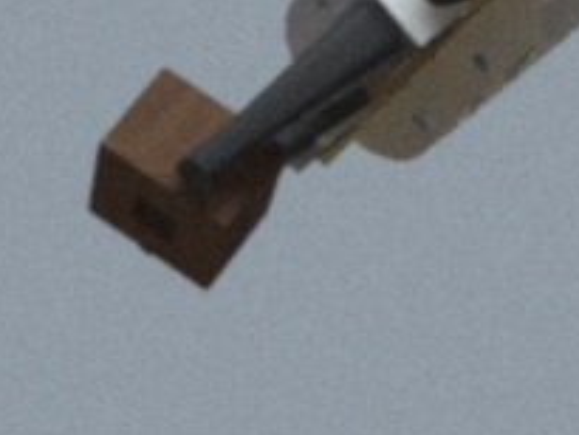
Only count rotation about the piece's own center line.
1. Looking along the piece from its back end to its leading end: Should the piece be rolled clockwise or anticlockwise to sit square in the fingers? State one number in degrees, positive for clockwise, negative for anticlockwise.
-11.2
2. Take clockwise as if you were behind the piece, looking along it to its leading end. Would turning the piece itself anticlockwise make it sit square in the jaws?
Yes
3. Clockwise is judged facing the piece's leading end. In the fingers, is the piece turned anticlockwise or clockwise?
Anticlockwise
